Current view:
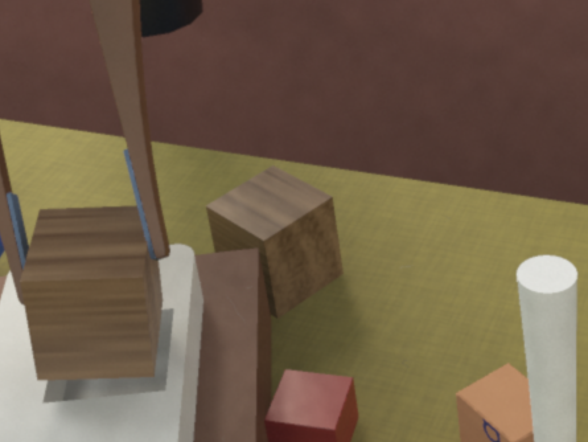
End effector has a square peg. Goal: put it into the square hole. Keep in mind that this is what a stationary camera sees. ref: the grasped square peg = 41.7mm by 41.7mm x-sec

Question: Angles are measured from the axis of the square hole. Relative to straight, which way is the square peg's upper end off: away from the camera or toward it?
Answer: Its upper end is off toward the camera.
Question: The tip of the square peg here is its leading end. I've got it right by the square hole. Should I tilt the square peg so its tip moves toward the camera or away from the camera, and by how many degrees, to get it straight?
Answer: Tip toward the camera, 2°
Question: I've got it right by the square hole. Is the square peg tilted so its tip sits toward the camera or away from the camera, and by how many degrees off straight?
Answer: Tip away from the camera, 2°
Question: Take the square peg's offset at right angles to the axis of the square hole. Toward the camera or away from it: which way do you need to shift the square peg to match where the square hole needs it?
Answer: Away
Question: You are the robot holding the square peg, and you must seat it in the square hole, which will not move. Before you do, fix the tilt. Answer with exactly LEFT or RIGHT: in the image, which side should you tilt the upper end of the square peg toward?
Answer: LEFT
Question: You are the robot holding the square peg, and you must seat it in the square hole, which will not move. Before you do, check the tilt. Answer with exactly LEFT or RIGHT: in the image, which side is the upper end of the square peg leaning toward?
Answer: RIGHT
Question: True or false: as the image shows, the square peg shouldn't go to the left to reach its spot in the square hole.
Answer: True
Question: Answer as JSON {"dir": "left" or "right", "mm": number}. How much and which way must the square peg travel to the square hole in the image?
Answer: {"dir": "right", "mm": 2}
